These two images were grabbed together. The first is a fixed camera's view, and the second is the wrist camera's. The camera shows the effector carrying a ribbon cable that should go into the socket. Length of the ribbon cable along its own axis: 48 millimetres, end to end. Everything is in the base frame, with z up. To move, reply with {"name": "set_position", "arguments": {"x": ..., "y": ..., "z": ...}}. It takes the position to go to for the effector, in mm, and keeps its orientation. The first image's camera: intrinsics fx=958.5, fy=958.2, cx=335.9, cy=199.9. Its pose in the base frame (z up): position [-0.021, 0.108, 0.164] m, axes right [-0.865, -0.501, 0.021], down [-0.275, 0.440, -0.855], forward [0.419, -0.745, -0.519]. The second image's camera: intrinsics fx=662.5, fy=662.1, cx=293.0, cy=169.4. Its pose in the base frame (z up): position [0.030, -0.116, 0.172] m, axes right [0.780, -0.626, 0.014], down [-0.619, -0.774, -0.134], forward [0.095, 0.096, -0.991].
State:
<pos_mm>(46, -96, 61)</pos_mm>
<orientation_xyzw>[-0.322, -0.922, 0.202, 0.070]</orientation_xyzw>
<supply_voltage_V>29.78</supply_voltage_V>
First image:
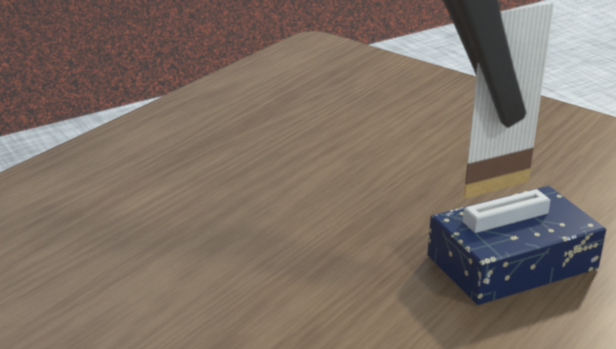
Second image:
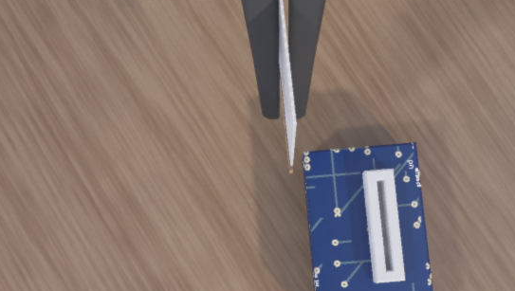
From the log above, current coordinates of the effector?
(46, -96, 61)
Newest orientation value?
[-0.322, -0.922, 0.202, 0.070]
